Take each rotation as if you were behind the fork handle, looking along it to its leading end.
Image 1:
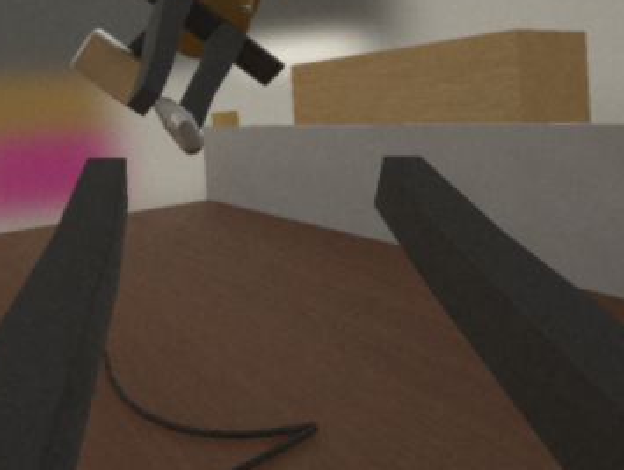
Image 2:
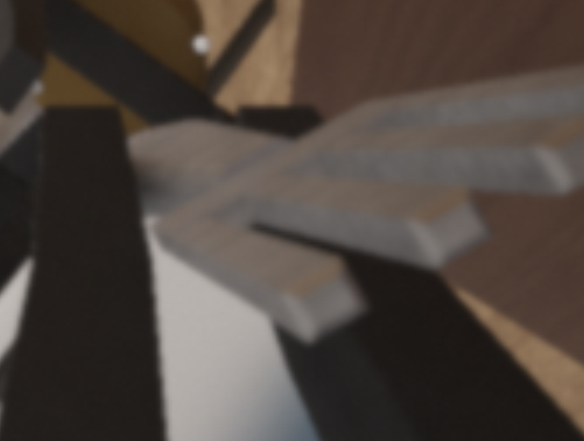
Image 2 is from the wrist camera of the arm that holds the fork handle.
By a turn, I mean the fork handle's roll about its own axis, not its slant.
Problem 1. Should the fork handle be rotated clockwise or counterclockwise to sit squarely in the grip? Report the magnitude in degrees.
clockwise, 28.6°

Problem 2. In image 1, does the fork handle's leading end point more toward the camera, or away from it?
toward

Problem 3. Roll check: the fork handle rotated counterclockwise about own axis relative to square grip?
yes

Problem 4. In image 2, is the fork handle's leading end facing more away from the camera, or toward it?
away
